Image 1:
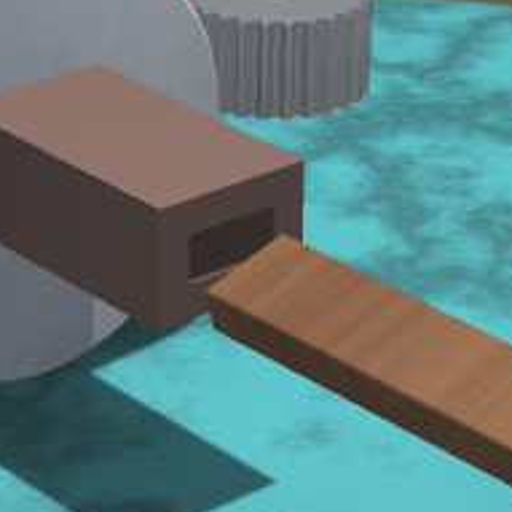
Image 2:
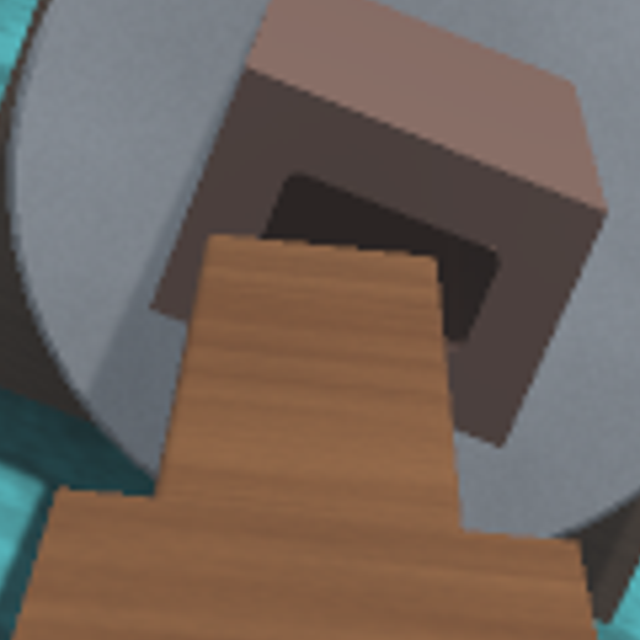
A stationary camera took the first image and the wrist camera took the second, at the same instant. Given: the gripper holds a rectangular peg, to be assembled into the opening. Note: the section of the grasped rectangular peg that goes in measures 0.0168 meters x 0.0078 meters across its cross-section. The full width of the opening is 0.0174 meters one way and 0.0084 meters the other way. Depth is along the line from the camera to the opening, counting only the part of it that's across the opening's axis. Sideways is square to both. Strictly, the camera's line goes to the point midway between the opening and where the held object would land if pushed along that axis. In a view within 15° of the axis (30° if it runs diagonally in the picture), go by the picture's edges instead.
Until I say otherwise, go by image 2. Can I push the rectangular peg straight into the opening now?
No. Roll the rectangular peg 16° clockwise, as seen from its back end. Move the rectangular peg 4.1 mm to the right and 0.6 mm toward the top of the picture. Then guide it straight in.
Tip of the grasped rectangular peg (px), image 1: (249, 281)
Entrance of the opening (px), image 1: (232, 244)
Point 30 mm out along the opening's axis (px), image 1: (365, 312)
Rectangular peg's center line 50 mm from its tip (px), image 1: (492, 404)
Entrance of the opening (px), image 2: (376, 261)
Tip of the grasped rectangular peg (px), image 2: (316, 297)
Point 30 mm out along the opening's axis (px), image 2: (365, 379)
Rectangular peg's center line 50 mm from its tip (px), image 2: (301, 567)
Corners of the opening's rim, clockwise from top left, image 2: (289, 168), (504, 254), (461, 353), (248, 268)
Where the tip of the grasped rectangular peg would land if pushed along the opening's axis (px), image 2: (321, 268)
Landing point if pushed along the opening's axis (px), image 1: (214, 263)
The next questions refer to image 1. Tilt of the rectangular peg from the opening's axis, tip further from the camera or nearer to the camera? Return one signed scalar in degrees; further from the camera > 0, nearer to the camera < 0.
-2
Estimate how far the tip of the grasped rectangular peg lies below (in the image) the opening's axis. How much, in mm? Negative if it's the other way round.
3.8
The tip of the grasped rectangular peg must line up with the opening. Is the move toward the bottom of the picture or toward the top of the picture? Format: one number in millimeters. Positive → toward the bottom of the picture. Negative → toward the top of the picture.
-3.8
